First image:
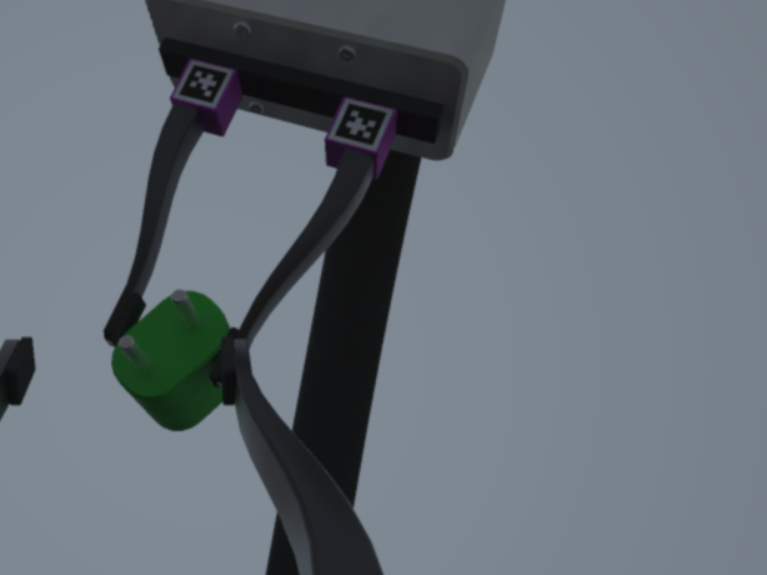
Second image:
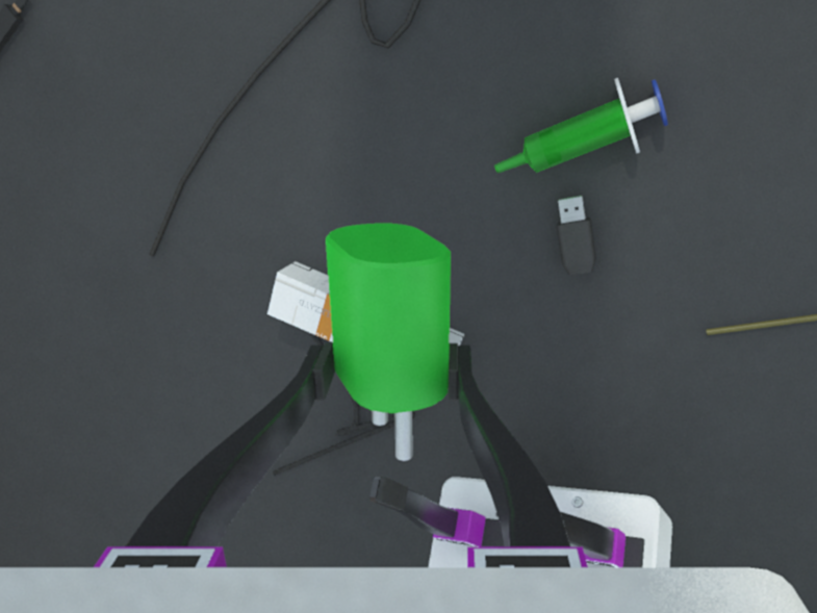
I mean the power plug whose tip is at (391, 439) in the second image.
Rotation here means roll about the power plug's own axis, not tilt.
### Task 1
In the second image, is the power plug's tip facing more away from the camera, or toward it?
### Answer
Away
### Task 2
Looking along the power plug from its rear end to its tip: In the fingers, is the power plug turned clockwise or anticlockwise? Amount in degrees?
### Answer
Anticlockwise, 25°
